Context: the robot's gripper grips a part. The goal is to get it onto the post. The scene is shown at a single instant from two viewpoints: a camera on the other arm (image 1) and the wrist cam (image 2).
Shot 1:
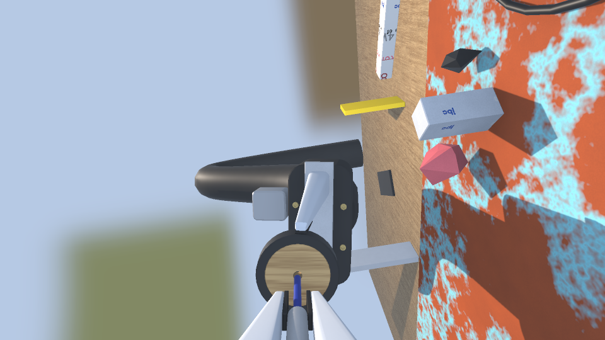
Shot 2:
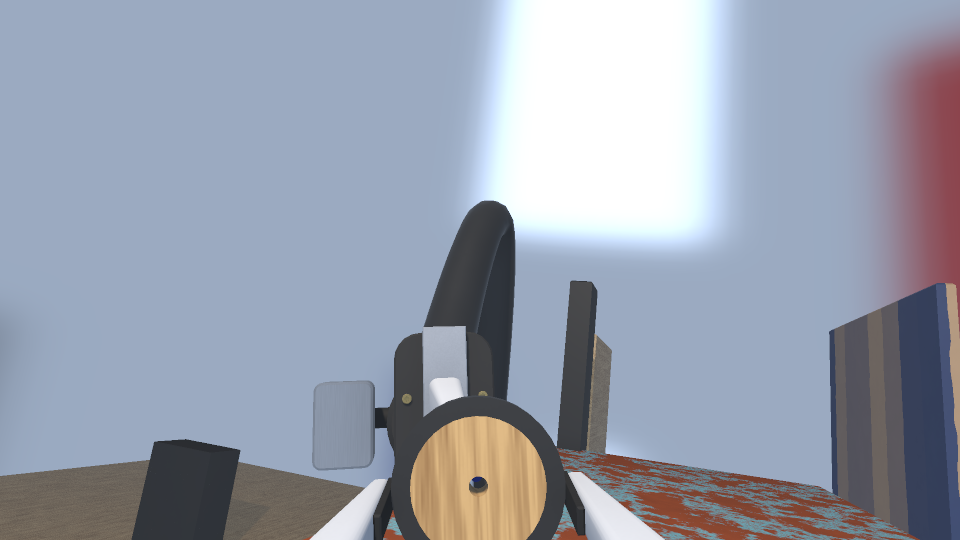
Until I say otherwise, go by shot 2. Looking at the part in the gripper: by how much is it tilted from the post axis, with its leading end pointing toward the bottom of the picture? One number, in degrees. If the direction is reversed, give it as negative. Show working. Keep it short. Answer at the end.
Leading end at (478, 478)
10 mm back along its center line: (478, 486)
If it were straight, that would be at (482, 486)
The difference has a component of 0.2 px toward the bottom of the picture
At about 4.01 px/mm, that's 0.2 / 4.01 = 0.0 mm
Its back end leans asin(0.0 / 10) = 0° that way
=> 0
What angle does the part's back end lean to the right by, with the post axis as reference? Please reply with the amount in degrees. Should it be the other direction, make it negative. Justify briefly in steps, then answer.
Leading end at (478, 478)
10 mm back along its center line: (478, 486)
If it were straight, that would be at (482, 486)
The difference has a component of 4.4 px to the left
At about 3.76 px/mm, that's 4.4 / 3.76 = 1.2 mm
Its back end leans asin(1.2 / 10) = 7° that way, so its leading end points to the right
=> -7
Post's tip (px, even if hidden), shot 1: (297, 277)
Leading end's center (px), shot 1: (297, 275)
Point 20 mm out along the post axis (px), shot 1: (297, 266)
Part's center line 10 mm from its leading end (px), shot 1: (297, 268)
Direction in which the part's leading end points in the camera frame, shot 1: [0.01, 0.13, -0.99]
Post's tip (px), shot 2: (476, 475)
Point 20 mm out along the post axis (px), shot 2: (486, 490)
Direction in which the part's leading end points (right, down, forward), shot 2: [-0.01, 0.18, 0.98]
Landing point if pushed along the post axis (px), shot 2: (476, 476)
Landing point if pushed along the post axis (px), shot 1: (297, 277)
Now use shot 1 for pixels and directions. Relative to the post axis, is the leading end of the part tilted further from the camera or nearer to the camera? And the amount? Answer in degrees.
Further, 7°
